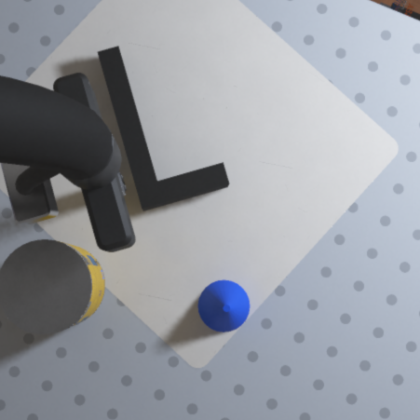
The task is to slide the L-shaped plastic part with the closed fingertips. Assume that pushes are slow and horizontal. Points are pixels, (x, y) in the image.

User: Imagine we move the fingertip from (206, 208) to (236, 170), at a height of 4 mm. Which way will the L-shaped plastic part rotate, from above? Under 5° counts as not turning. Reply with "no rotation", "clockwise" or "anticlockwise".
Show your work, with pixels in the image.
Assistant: In the image, it goes mostly up.
The center of mass is at (149, 145).
The push's line passes right of the center of mass.
Pushing up, right of the center of mass, turns it counterclockwise.
Answer: anticlockwise
